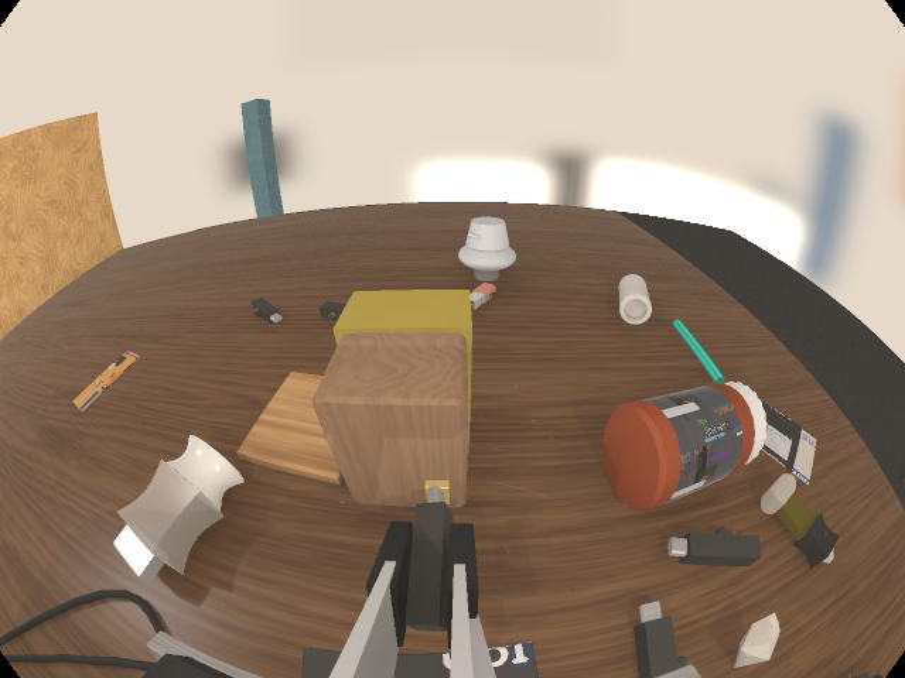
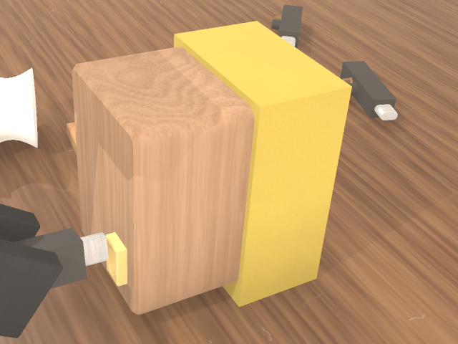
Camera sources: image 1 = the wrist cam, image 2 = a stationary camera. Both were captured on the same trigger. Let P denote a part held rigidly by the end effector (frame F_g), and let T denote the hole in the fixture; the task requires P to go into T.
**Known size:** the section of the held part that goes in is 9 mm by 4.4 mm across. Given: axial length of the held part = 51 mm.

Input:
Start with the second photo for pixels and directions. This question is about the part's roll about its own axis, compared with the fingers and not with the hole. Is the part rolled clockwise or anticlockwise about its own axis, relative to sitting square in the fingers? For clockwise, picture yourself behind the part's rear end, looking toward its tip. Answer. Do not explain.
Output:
anticlockwise
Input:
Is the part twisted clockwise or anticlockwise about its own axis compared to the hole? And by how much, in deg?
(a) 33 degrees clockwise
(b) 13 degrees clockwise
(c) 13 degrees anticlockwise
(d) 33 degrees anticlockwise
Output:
c
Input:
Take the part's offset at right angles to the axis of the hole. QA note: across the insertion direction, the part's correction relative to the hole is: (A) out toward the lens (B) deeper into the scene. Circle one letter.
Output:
B
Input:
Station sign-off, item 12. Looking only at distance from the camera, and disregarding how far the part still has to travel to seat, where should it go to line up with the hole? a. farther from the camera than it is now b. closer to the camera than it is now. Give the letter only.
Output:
a
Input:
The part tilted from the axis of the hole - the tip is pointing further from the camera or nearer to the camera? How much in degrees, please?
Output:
0 degrees
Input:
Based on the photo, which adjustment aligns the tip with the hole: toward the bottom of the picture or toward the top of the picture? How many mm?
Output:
4.7 mm down
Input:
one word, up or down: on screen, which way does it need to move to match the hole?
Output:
down
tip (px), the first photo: [436, 492]
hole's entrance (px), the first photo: [437, 496]
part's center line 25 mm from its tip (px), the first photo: [432, 554]
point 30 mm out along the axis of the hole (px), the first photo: [434, 569]
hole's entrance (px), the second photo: [111, 261]
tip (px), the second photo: [105, 246]
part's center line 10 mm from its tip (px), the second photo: [72, 254]
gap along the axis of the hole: 1.7 mm
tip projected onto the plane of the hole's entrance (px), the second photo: [110, 244]
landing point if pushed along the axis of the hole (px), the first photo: [436, 488]
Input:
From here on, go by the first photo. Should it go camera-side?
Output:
No.
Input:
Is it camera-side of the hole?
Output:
Yes.
